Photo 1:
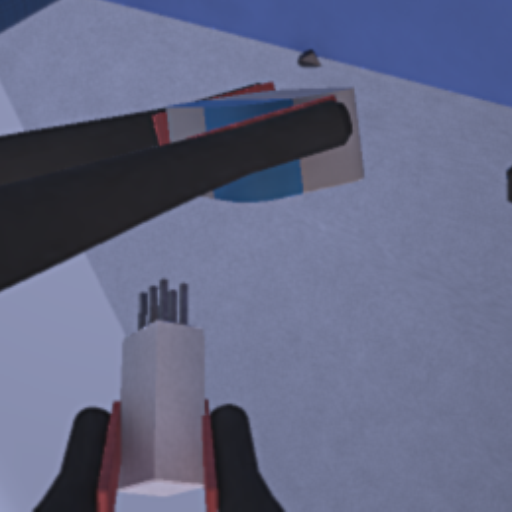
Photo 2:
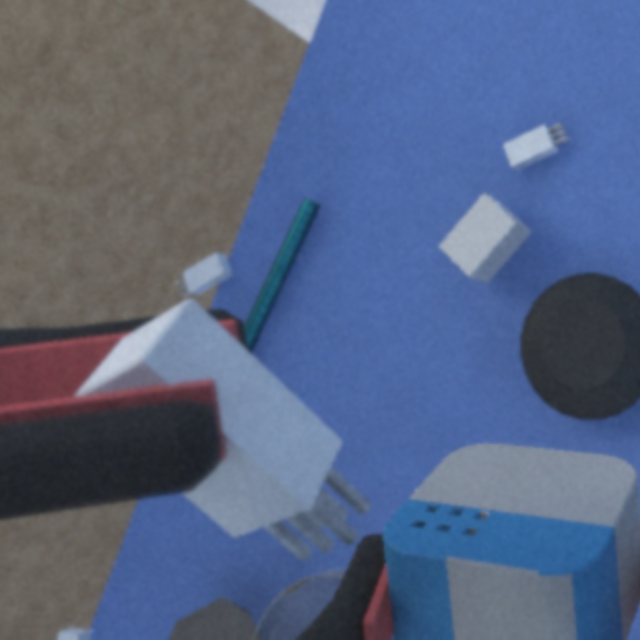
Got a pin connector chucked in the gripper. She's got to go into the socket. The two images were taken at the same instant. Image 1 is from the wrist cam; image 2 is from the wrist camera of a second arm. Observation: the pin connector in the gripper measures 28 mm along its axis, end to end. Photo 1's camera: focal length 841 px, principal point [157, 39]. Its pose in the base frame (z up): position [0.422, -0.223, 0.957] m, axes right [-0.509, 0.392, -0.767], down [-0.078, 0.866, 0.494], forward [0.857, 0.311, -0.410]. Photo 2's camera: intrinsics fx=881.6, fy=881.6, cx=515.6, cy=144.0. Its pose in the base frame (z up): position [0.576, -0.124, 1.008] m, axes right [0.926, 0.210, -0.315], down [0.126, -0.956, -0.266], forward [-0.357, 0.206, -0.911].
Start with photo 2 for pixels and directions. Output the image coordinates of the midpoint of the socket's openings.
[450, 519]

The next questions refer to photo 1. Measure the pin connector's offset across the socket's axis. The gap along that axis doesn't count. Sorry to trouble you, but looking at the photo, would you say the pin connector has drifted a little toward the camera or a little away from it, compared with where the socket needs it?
toward

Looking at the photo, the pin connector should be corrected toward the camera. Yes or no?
No

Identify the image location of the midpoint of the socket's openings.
[260, 193]

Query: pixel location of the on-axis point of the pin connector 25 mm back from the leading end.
[160, 463]

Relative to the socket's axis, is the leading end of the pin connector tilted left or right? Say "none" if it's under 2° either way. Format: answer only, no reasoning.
right

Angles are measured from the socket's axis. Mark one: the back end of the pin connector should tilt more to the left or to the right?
right

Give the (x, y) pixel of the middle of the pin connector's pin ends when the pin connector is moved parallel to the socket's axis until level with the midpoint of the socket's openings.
[155, 218]

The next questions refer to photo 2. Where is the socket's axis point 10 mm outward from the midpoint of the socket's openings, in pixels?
[442, 444]

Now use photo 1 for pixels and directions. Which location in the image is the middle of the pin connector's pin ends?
[163, 288]

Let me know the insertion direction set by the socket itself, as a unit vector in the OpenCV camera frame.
[-0.11, -0.99, 0.02]

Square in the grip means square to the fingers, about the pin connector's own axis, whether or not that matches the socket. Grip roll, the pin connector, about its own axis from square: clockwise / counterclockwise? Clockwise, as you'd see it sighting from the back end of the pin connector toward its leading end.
clockwise

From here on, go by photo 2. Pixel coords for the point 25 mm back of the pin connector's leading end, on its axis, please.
[157, 370]

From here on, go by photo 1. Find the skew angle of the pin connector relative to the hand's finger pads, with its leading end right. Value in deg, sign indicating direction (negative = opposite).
2

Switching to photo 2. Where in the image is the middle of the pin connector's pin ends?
[336, 532]

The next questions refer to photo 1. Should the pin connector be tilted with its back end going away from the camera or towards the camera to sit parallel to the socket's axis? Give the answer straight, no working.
away

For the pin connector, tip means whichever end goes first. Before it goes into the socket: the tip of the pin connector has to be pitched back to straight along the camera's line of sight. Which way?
Toward the lens

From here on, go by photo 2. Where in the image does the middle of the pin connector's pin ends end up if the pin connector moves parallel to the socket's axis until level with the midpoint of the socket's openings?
[348, 631]

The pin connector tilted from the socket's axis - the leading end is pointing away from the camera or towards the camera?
away

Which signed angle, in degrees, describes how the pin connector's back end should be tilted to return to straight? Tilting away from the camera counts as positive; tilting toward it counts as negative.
+6°
